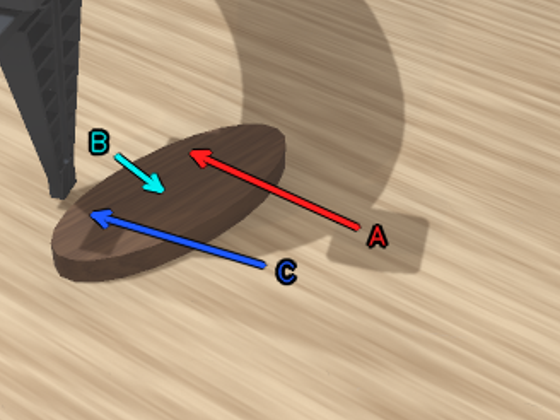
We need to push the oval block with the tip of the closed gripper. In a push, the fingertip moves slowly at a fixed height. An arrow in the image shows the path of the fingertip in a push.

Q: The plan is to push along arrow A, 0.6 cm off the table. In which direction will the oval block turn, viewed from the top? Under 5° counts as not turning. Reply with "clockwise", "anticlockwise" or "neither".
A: anticlockwise

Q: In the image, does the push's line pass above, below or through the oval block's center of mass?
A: Above it

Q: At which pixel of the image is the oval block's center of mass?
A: (175, 198)

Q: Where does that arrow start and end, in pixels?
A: From (356, 227) to (193, 153)
